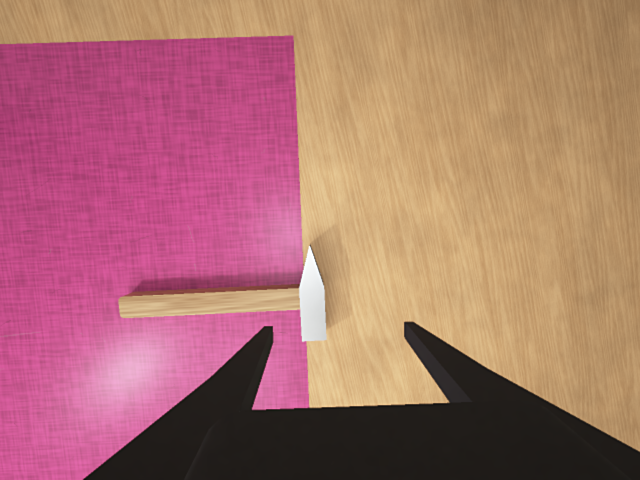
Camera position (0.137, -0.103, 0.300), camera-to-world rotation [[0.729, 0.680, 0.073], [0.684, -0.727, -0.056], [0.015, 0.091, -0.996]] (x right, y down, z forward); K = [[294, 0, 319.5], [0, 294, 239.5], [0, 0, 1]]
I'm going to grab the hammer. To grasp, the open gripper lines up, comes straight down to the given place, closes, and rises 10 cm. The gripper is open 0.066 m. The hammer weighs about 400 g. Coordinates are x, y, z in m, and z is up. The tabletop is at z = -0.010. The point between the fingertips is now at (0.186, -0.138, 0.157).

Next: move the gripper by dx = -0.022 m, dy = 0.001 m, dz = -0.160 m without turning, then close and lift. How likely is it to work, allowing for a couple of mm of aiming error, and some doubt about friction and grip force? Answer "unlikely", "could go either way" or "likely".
could go either way

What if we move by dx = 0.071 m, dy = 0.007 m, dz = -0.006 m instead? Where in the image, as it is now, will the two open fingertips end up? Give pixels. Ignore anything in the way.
(380, 406) and (502, 401)

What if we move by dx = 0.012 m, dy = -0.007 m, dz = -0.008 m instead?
(283, 351) and (406, 347)

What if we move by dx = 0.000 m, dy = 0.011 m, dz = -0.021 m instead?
(291, 304) and (405, 301)

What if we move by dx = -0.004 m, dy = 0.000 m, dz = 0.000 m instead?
(267, 328) and (398, 323)

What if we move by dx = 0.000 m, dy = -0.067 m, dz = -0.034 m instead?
(209, 386) and (313, 383)

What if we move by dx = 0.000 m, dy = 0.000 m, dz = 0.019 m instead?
(267, 350) and (416, 345)

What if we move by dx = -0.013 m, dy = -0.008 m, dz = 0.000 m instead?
(243, 328) and (374, 323)

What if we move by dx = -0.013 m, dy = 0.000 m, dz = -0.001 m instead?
(253, 314) and (384, 310)
